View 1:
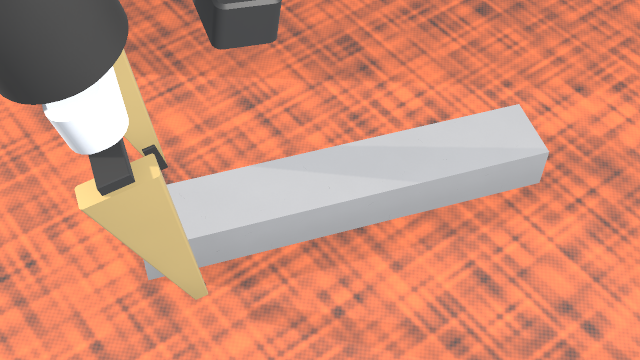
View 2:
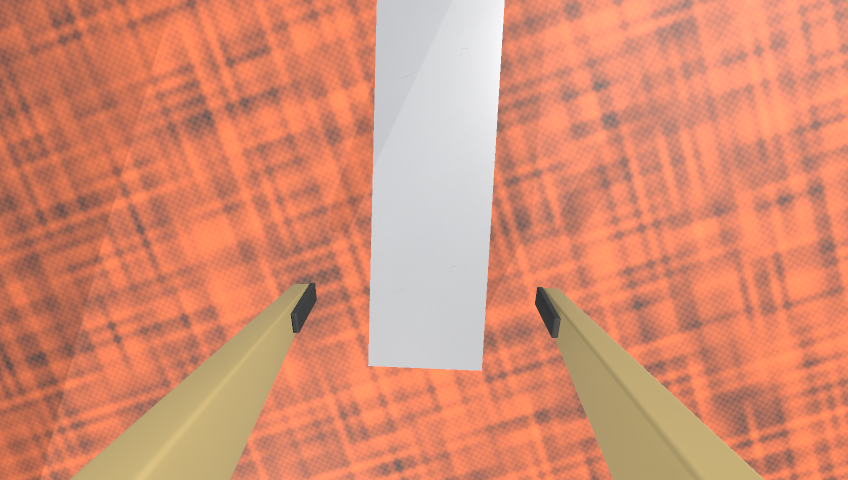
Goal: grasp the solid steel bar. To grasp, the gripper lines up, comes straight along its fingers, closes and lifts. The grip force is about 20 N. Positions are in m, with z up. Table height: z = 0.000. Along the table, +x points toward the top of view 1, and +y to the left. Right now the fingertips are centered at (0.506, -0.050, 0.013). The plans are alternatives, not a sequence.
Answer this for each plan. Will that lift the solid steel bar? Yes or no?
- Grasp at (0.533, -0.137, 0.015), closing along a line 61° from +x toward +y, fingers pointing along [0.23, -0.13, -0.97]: No
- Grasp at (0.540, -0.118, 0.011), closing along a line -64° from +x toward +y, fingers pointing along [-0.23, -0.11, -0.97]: No
